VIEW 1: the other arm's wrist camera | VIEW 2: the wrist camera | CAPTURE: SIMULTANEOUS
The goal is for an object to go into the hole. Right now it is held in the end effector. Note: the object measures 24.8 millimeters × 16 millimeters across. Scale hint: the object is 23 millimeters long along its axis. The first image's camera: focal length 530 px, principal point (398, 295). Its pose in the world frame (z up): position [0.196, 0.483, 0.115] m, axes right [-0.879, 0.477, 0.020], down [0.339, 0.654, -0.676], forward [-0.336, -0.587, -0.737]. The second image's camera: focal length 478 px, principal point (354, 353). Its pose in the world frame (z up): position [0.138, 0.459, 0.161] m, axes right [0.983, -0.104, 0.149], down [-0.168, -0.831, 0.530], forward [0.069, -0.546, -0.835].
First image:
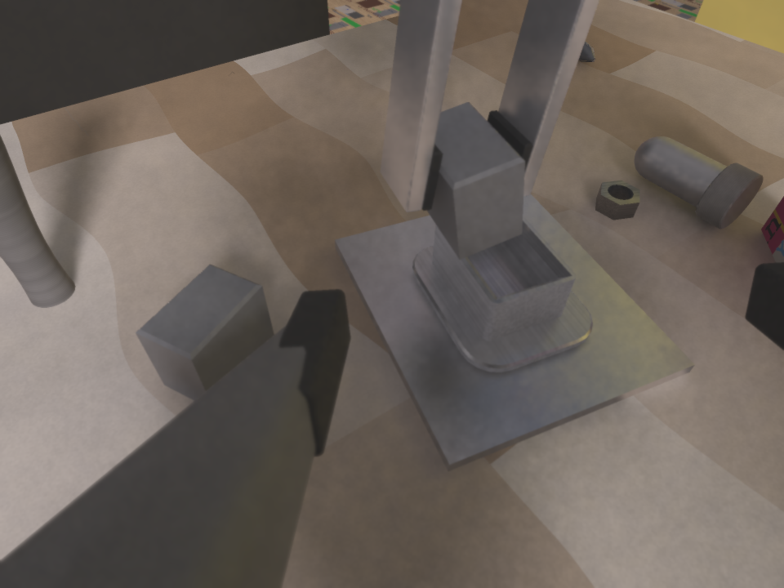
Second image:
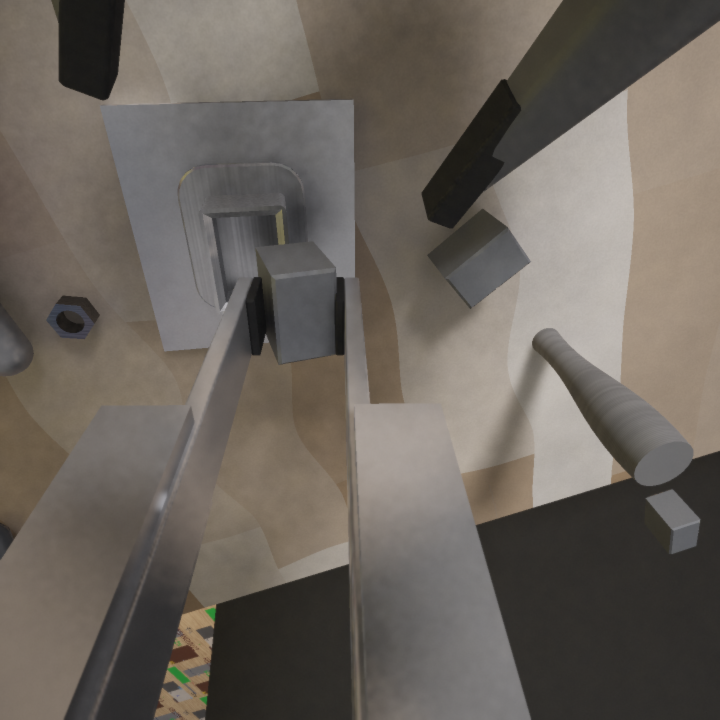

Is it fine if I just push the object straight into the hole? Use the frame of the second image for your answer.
Not yet. Swing the object's tail end 11° left and 2° away from the camera, pivoting on its leading end. Shift the object 10.9 mm left and 1.7 mm towards the camera. Then guide it straight in.
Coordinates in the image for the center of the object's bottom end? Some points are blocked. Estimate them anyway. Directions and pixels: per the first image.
(467, 216)
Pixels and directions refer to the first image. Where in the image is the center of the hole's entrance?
(502, 248)
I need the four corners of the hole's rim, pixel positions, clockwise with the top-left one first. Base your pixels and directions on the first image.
(448, 225), (506, 210), (561, 272), (498, 292)
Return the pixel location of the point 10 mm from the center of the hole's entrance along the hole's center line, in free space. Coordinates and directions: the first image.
(509, 218)
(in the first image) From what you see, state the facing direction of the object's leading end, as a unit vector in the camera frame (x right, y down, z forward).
[0.15, 0.60, 0.79]
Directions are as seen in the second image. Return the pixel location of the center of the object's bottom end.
(286, 285)
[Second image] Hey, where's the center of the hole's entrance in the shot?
(249, 262)
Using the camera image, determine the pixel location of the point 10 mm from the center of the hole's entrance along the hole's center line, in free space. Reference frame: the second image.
(248, 275)
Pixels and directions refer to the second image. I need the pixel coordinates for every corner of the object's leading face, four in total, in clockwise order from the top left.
(258, 248), (309, 243), (312, 317), (265, 324)
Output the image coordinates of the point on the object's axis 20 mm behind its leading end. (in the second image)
(304, 314)
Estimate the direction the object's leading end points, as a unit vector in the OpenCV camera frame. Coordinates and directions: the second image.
[-0.34, -0.49, 0.80]
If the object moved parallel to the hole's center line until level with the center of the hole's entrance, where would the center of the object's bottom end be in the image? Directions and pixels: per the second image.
(285, 269)
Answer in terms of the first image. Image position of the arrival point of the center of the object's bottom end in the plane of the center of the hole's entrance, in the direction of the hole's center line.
(461, 251)
